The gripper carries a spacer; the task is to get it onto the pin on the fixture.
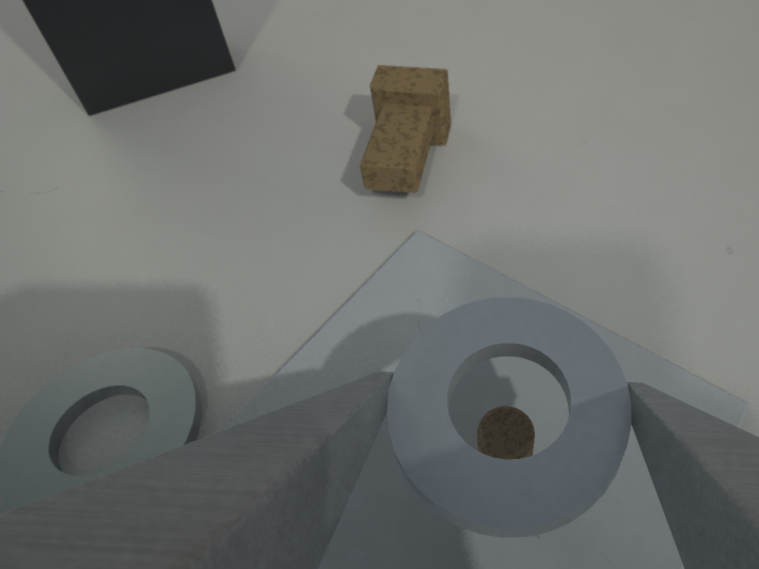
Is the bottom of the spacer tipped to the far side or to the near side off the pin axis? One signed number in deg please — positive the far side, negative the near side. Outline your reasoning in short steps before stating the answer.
Bottom at [508, 409]
10 mm back along its center line: [509, 378]
If it were straight, that would be at [509, 378]
The difference has a component of 0.1 px to the far side
At about 6.3 px/mm, that's 0.1 / 6.3 = 0.0 mm
Its back end leans asin(0.0 / 10) = 0° that way
Answer: 0

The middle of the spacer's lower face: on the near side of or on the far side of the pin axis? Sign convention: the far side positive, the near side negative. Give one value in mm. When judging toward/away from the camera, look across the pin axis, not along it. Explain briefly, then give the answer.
Bottom at [508, 409], pin at [505, 430]
Gap along the axis ≈ 9.6 mm
Pushed straight on, it lands at [507, 436]
Its miss has a component of 5.3 px to the near side
Scale that way ≈ 5.83 px/mm
Offset = 5.3 / 5.83 = 0.9 mm
Answer: -0.9

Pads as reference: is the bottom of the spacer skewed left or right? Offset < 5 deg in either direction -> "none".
none

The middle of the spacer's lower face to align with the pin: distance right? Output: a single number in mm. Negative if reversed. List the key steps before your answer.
Bottom at [508, 409], pin at [505, 430]
Gap along the axis ≈ 9.6 mm
Pushed straight on, it lands at [507, 436]
Its miss has a component of 2.0 px right
Scale that way ≈ 5.96 px/mm
Offset = 2.0 / 5.96 = 0.3 mm
Answer: -0.3
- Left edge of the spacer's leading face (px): [391, 405]
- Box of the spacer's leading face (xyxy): [390, 311, 627, 537]
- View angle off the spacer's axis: 26 deg
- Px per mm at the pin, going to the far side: 5.8
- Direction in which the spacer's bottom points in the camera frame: [0.00, 0.71, 0.71]
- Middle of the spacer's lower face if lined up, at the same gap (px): [506, 404]
